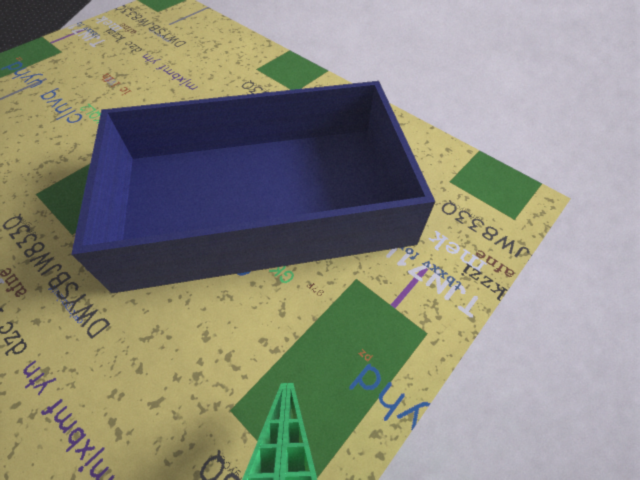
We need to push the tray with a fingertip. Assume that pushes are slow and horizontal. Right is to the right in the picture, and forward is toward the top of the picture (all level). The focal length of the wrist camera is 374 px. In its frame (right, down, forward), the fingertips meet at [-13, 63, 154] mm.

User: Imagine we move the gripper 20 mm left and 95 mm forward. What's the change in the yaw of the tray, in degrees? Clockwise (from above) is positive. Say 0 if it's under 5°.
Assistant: 0

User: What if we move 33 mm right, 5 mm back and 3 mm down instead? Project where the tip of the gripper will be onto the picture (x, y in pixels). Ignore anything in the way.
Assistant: [368, 406]

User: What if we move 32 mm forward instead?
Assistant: [290, 319]
